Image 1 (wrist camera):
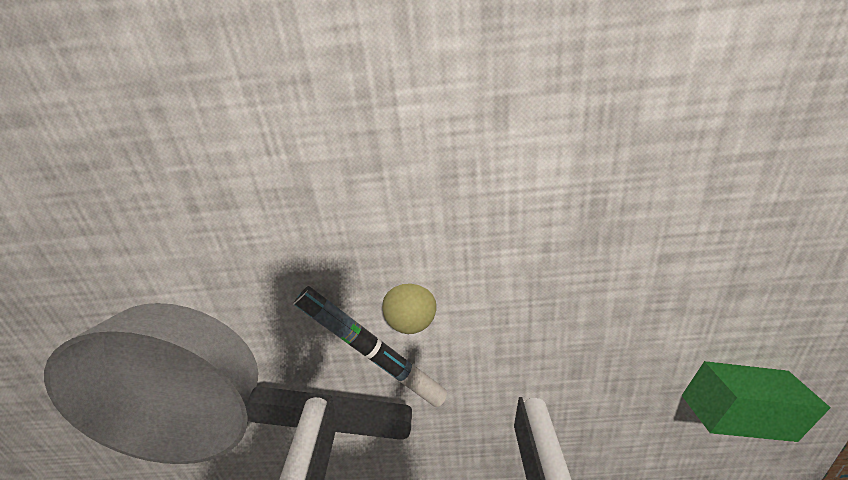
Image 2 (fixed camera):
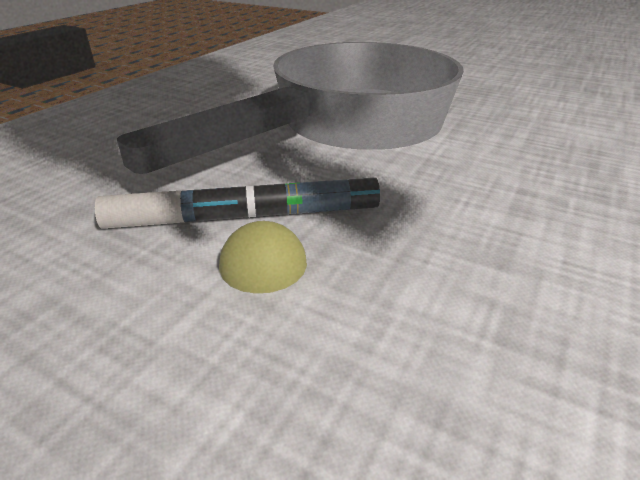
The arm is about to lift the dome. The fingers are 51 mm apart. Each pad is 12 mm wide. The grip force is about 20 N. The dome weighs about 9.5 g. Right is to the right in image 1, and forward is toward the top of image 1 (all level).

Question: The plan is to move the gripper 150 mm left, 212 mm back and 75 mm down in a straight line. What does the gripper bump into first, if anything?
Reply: Nothing
